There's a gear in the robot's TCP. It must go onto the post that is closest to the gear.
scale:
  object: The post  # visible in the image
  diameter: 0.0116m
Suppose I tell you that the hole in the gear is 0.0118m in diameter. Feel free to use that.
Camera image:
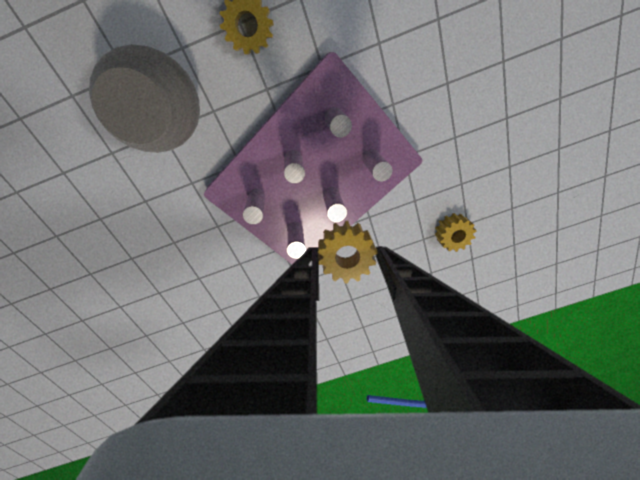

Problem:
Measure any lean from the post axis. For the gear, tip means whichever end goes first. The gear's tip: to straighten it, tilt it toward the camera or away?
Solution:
Toward, by 8°.
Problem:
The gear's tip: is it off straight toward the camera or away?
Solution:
Away, by 8°.
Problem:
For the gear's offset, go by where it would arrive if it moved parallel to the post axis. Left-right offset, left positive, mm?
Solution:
1.3 mm
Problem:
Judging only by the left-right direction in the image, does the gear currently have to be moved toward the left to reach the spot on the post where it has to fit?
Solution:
No
